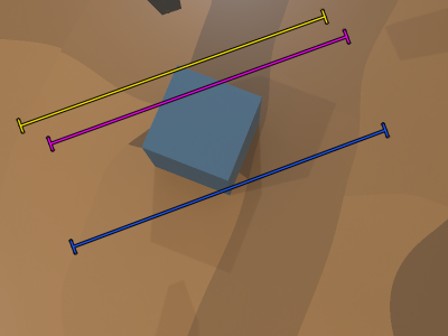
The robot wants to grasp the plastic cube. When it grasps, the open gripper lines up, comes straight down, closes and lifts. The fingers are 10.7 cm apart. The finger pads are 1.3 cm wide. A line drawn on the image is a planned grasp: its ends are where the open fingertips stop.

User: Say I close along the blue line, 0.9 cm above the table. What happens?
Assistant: It slips out as the fingers close.
